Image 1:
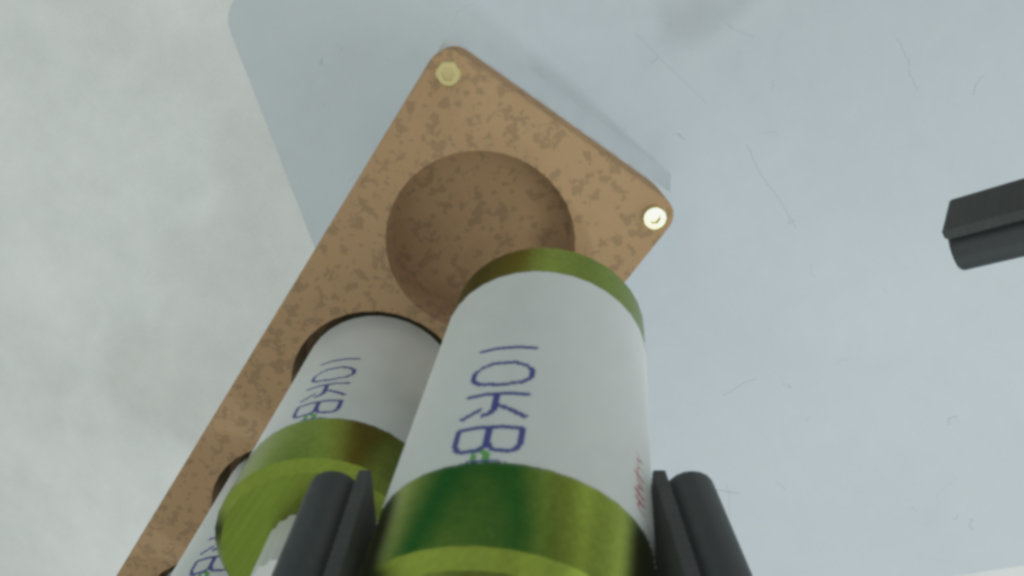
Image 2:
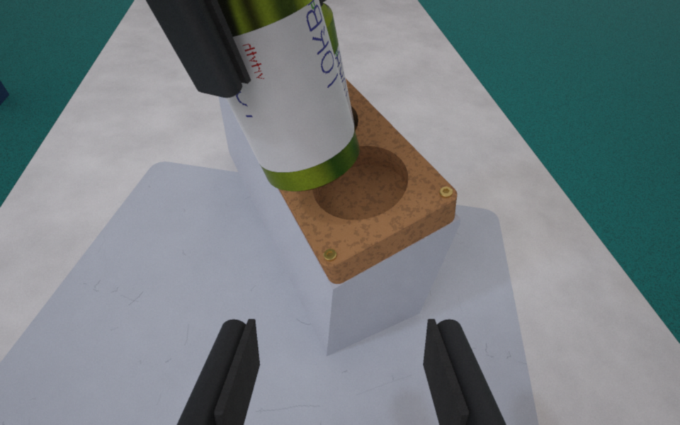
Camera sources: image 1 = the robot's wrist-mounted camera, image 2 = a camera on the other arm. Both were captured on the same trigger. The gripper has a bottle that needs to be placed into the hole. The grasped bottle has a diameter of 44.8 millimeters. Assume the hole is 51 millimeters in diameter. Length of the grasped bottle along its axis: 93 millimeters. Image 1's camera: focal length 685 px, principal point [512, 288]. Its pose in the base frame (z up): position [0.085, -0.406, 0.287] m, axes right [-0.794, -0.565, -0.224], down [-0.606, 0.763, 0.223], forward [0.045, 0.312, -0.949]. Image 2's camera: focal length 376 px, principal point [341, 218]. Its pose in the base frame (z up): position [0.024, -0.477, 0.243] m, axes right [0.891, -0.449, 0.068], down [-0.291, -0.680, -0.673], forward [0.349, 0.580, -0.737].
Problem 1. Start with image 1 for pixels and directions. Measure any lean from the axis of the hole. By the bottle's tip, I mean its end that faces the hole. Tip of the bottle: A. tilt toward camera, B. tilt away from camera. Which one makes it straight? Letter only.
B
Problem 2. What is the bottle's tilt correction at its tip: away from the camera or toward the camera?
The tip needs 11° away from the camera.
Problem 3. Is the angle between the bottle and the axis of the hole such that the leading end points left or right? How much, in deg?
Right, 8 degrees
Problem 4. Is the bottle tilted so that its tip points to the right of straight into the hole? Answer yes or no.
yes
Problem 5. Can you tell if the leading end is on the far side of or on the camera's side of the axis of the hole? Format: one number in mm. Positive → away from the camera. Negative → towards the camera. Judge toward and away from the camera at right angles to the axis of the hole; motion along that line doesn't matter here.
11.0
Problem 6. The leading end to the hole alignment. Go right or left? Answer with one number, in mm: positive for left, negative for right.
17.1
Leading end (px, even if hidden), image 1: [548, 325]
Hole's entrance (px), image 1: [480, 245]
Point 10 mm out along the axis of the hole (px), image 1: [478, 258]
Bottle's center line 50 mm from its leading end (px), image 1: [523, 490]
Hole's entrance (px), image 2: [359, 180]
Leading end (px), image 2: [313, 162]
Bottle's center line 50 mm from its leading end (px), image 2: [271, 55]
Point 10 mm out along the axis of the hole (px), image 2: [356, 167]
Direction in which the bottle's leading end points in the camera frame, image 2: [0.27, 0.71, 0.65]
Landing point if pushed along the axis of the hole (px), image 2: [325, 198]
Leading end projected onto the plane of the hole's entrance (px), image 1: [543, 283]
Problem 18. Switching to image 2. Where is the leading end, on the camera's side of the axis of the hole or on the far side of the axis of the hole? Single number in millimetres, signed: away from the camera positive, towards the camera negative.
-6.0
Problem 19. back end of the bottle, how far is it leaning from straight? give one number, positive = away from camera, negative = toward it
+13°
